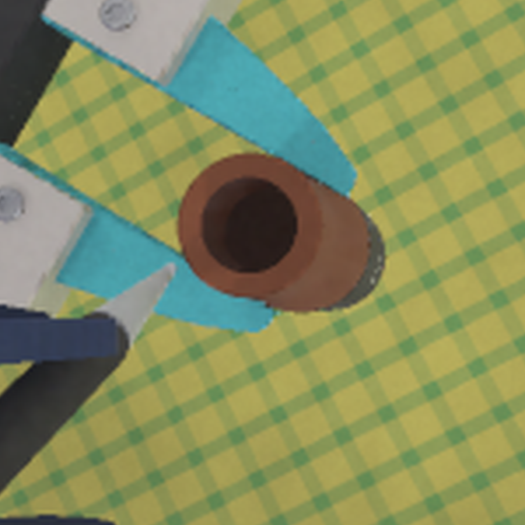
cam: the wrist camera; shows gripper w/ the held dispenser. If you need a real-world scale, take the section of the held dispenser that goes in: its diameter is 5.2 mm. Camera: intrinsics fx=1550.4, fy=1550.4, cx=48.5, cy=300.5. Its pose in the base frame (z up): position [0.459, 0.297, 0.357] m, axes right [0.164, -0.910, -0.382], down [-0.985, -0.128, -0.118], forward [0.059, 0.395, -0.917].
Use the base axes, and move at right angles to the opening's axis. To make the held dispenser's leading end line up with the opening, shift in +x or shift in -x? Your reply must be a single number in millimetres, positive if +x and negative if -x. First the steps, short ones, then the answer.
Move right ≈ 7.8 mm, along [0.14, -0.98, -0.14]
Move down in the image ≈ -4.3 mm, along [-0.98, -0.13, -0.12]
x: 7.8 × 0.14 + -4.3 × -0.98 = 5.3 mm
Final answer: 5.3
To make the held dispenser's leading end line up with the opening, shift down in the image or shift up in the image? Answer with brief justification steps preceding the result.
Tip at (172, 267), opening at (248, 225)
Gap along the axis ≈ 0.4 mm
Pushed straight in, it lands at (172, 267)
Its miss has a component of 41.9 px down in the image
Scale that way ≈ 9.76 px/mm
Offset = 41.9 / 9.76 = 4.3 mm
Final answer: Up
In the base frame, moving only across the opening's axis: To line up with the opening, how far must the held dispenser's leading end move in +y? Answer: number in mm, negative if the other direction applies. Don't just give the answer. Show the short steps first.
Move right ≈ 7.8 mm, along [0.14, -0.98, -0.14]
Move down in the image ≈ -4.3 mm, along [-0.98, -0.13, -0.12]
y: 7.8 × -0.98 + -4.3 × -0.13 = -7.1 mm
Final answer: -7.1
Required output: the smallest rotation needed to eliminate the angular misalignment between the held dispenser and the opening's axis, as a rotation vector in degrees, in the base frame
[8, 23, 5]
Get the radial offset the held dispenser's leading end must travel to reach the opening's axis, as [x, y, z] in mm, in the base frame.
[5.4, -7.1, -0.6]
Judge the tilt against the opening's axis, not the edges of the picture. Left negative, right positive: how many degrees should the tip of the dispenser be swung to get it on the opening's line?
-12°
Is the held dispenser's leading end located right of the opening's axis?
No
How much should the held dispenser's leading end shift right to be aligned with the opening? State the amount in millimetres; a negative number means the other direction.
7.8
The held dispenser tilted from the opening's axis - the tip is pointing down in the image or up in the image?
Up
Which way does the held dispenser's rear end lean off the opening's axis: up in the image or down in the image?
Down
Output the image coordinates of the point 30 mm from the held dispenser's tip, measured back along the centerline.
(49, 392)
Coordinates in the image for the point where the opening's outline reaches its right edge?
(297, 224)
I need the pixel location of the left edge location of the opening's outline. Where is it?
(200, 225)
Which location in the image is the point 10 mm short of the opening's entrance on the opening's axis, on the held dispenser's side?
(235, 220)
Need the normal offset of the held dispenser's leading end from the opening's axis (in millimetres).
8.9 mm
